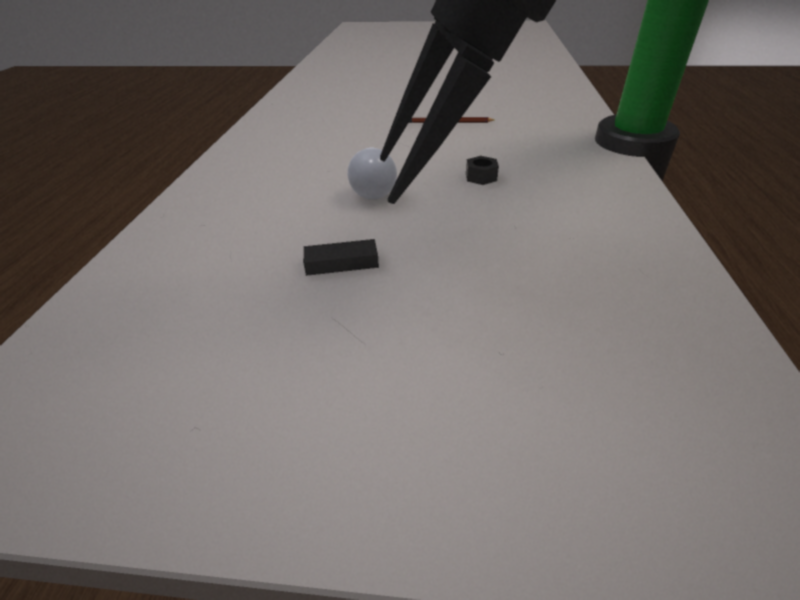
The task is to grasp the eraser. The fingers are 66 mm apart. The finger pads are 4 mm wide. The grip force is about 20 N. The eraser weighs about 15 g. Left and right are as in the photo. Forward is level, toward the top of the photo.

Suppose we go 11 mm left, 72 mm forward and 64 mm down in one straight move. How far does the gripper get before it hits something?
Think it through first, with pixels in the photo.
Path of the gripper's tip: (385, 179) to (378, 208)
Height above the table: 72 mm to 8 mm
After 68 mm, a finger hits the ball at (375, 180).
Answer: About 68 mm
